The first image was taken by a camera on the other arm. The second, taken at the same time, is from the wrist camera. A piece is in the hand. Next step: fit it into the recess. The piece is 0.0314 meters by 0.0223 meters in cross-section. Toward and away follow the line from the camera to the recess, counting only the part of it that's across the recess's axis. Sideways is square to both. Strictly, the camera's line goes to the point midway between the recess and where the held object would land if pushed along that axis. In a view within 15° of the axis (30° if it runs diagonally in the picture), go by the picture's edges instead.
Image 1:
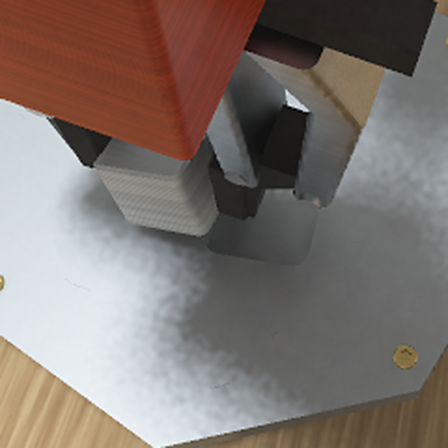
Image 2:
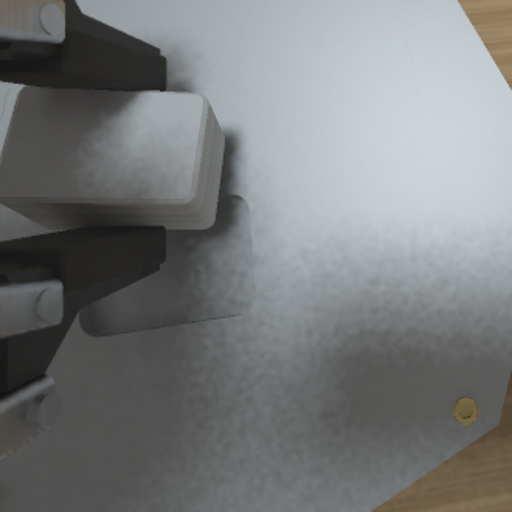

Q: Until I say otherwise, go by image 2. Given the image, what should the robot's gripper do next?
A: Swing the piece's tail end 12.6 deg down in the image and 7.5 deg farther from the camera, pivoting on its leading end. Turn it 6.9 deg counterclockwise, as seen from its tail end. Move the piece 17.2 mm down in the image and 6.4 mm closer to the camera. Then slide it straight in.
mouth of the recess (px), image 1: (270, 197)
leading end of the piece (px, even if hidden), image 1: (194, 183)
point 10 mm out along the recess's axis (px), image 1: (265, 177)
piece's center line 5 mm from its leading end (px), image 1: (188, 169)
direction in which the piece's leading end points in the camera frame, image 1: [0.13, 0.65, 0.75]
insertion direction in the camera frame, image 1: [-0.02, 0.49, 0.87]
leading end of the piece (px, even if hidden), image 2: (140, 178)
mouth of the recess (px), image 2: (167, 263)
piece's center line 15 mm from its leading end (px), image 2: (116, 153)
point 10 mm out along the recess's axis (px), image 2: (144, 264)
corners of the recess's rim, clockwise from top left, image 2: (76, 214), (248, 191), (256, 312), (79, 340)
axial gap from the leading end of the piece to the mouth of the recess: 5.4 mm
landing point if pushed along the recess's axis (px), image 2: (152, 181)
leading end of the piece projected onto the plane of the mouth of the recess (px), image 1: (198, 193)
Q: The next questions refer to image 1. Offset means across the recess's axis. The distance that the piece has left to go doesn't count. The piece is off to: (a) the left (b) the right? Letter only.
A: a
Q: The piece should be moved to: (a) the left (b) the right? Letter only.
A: b
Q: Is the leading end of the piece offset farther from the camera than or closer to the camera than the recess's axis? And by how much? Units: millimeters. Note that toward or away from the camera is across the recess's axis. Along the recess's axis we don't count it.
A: 7.2 mm farther
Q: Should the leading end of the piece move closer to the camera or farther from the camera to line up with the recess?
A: closer
